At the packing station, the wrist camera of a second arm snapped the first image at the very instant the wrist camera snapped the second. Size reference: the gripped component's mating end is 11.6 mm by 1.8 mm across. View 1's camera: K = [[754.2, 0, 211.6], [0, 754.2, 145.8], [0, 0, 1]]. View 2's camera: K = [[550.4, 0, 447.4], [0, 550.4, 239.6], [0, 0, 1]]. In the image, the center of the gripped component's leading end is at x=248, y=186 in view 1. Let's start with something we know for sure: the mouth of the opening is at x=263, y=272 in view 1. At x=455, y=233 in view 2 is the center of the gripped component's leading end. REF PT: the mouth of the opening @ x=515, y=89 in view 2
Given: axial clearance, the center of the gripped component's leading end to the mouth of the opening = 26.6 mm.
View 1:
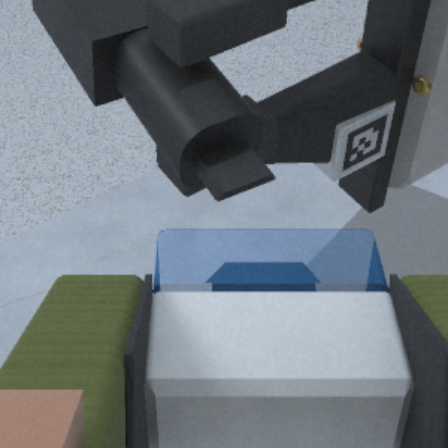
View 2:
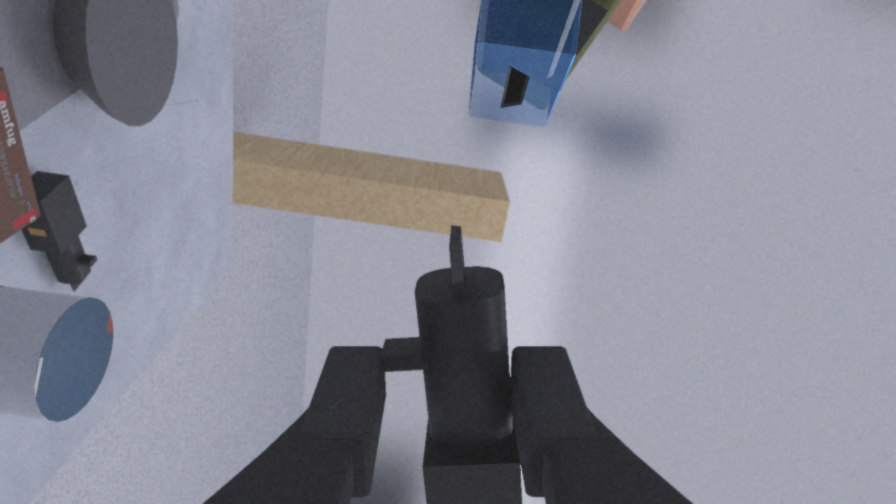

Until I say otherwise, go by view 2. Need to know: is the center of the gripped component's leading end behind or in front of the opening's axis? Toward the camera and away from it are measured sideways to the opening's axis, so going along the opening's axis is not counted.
Behind
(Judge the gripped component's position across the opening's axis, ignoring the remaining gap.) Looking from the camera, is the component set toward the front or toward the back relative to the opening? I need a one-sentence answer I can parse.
It is set toward the back.
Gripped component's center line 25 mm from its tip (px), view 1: x=177, y=93
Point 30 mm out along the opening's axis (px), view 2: x=492, y=258
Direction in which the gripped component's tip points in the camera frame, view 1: [0.49, 0.65, -0.58]
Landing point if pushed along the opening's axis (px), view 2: x=477, y=87
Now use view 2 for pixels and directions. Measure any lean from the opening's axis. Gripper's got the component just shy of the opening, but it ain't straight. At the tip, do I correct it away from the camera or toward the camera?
Away
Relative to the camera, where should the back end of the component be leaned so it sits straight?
Toward the camera
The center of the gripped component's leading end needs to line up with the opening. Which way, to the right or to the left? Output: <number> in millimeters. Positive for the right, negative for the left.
6
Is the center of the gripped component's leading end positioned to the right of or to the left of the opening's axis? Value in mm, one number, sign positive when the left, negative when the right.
6
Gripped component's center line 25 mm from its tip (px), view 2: x=466, y=368
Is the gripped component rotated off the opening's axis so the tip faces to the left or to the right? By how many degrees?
Left, 12 degrees
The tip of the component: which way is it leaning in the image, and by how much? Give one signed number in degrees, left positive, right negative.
12°
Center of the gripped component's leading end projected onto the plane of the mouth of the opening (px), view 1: x=256, y=307
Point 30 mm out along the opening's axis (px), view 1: x=253, y=142
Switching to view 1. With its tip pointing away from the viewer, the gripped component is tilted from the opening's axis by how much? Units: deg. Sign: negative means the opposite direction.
17
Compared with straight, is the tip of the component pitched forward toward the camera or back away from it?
The tip is pitched back away from the camera.
